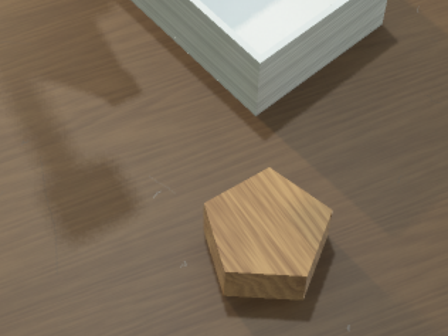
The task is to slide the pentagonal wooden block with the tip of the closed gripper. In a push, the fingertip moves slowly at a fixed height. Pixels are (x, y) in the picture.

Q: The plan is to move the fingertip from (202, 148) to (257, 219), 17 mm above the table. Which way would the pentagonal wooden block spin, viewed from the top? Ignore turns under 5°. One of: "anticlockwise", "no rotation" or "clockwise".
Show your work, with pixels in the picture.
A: In the picture, it goes mostly down.
The center of mass is at (266, 237).
The push's line passes through the center of mass.
Pushing down, through the center of mass, slides it with almost no turn.
Answer: no rotation
